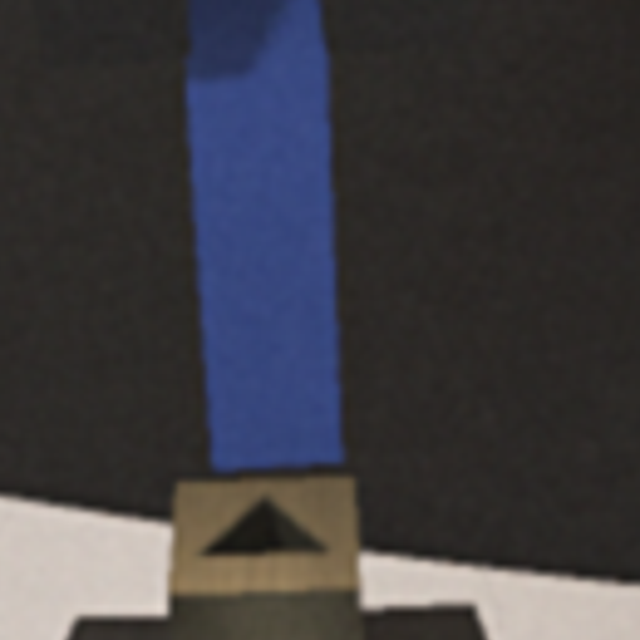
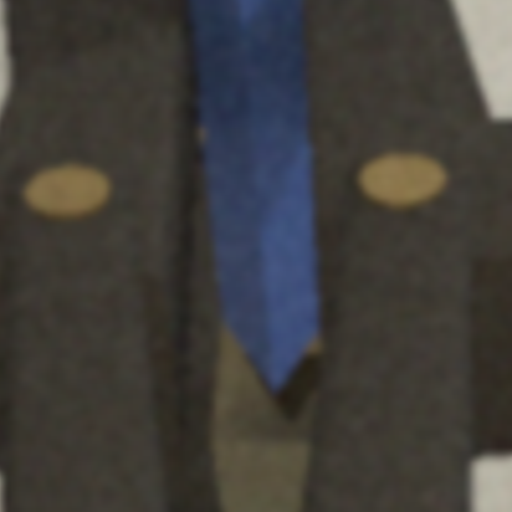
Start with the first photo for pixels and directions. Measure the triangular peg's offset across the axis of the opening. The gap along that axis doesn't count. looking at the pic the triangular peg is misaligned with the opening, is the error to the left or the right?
to the right
